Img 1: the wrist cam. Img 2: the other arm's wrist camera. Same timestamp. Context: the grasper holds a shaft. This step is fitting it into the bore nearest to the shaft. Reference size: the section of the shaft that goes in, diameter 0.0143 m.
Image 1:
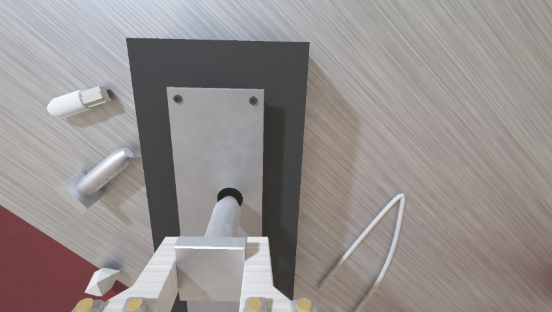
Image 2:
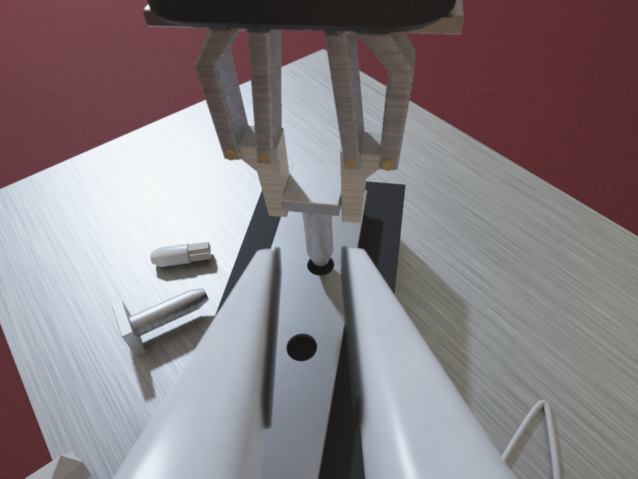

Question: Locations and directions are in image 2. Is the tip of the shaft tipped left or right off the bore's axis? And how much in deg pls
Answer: 0°
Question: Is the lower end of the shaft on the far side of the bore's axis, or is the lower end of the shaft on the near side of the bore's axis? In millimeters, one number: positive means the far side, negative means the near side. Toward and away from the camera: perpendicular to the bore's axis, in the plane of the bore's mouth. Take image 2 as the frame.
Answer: 0
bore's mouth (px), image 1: (229, 199)
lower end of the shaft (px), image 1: (229, 202)
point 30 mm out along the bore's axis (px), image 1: (222, 229)
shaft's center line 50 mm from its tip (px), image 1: (213, 264)
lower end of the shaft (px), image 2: (320, 259)
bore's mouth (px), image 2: (320, 264)
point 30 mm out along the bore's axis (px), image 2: (317, 228)
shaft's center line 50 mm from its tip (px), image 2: (315, 193)
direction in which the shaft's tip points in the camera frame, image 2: [0.05, 0.66, 0.75]
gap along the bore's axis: 4 mm
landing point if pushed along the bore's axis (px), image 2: (321, 264)
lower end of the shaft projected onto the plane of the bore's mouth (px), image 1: (230, 199)
